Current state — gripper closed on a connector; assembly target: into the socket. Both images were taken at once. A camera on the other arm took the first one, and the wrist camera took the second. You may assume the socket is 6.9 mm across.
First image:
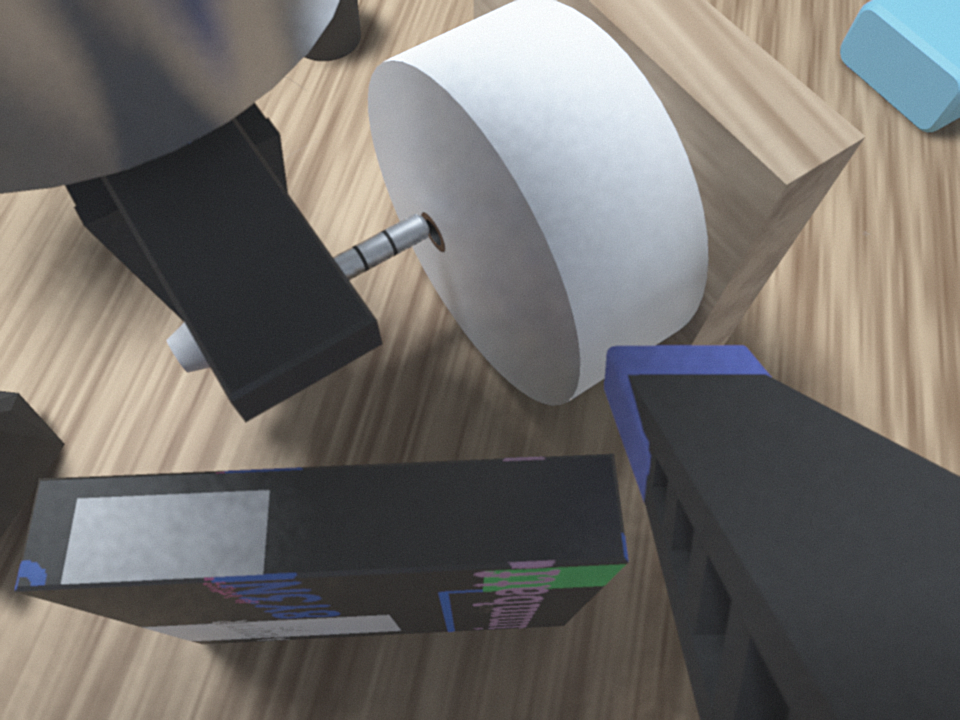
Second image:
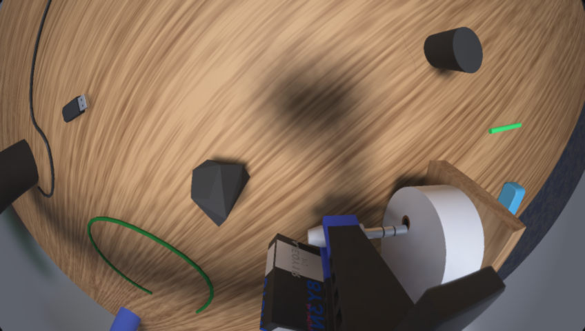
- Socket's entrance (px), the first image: [433, 232]
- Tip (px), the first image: [424, 224]
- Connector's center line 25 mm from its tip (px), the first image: [328, 275]
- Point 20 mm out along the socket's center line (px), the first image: [360, 271]
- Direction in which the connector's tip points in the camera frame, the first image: [0.83, -0.50, 0.26]
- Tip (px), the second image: [405, 229]
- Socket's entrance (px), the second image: [405, 223]
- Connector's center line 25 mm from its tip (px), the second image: [369, 233]
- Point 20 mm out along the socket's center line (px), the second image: [378, 226]
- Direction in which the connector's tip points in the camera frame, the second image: [1.00, 0.00, 0.00]
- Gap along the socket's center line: 2.5 mm
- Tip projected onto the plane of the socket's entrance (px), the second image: [409, 229]
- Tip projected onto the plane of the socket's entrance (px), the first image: [433, 219]

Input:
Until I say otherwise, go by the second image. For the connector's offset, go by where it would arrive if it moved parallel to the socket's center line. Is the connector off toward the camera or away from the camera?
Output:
toward the camera

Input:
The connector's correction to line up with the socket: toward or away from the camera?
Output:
Away

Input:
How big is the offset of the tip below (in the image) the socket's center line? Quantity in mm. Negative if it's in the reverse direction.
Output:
+3.9

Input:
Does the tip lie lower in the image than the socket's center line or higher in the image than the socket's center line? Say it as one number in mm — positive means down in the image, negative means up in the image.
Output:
+3.9

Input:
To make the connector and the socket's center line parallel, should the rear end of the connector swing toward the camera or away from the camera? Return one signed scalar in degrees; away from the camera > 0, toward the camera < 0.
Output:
0.0

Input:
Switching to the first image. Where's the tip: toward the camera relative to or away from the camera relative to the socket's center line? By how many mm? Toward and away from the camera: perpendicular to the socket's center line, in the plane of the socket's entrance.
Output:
4.6 mm toward

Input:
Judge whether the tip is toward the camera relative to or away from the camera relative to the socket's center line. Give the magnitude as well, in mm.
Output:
4.6 mm toward
